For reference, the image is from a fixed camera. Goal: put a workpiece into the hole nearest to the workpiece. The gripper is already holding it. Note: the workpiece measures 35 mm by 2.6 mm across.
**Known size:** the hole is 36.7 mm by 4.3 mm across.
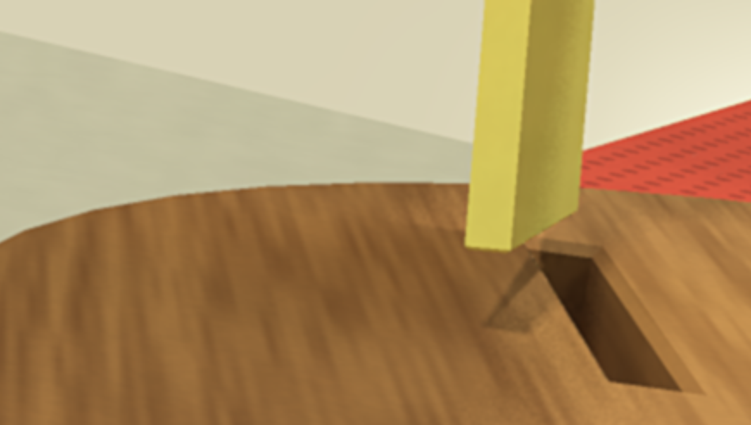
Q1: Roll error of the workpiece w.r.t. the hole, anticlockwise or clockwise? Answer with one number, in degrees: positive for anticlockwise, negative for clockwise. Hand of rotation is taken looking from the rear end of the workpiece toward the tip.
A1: -15
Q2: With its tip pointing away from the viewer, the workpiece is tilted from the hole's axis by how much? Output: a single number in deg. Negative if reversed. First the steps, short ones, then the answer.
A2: Tip at (525, 229)
10 mm back along its center line: (538, 64)
If it were straight, that would be at (554, 67)
The difference has a component of 2.7 px away from the viewer
At about 2.47 px/mm, that's 2.7 / 2.47 = 1.1 mm
Its rear end leans asin(1.1 / 10) = 6° that way, so its tip points toward the viewer
So: -6
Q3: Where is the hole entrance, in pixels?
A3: (604, 308)
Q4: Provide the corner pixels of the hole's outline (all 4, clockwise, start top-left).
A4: (529, 238), (594, 247), (692, 390), (617, 380)
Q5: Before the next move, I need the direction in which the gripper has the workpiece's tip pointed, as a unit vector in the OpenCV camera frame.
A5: [-0.08, 0.99, 0.13]
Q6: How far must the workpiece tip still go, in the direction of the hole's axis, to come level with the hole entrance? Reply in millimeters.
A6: 4.0 mm
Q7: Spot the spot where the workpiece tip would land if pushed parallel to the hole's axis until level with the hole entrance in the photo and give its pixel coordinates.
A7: (513, 293)
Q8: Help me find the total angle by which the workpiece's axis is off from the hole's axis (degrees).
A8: 8
